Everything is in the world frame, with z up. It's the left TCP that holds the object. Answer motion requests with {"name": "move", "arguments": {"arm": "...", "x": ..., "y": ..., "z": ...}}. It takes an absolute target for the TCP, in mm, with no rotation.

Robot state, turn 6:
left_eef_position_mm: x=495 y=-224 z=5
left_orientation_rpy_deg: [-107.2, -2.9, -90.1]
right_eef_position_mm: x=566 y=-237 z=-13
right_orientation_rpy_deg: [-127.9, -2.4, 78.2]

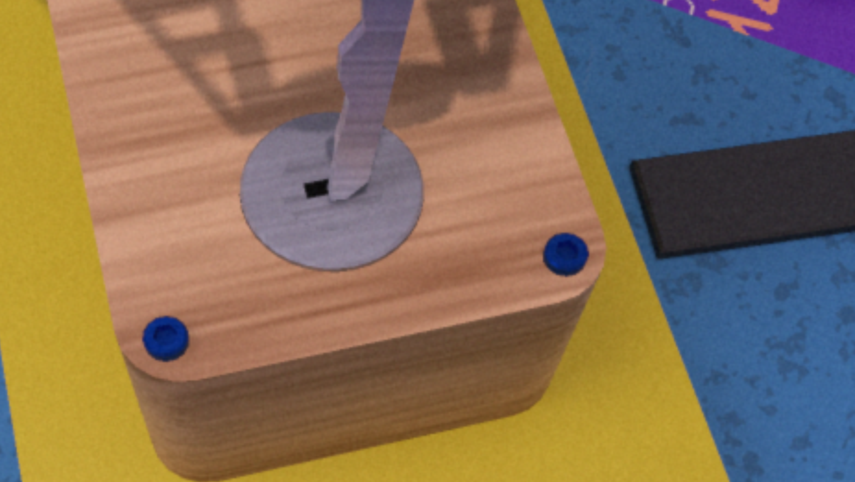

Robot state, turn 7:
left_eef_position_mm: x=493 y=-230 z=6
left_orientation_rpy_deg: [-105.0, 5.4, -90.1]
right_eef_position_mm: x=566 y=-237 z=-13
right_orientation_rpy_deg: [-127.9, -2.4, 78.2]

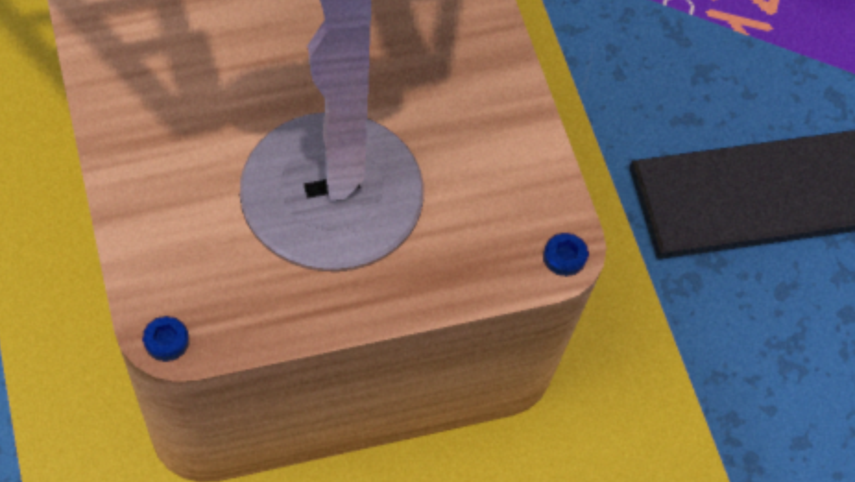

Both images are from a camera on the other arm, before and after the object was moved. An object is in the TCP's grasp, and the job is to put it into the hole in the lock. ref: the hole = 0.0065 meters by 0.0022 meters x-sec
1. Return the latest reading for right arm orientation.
[-127.9, -2.4, 78.2]
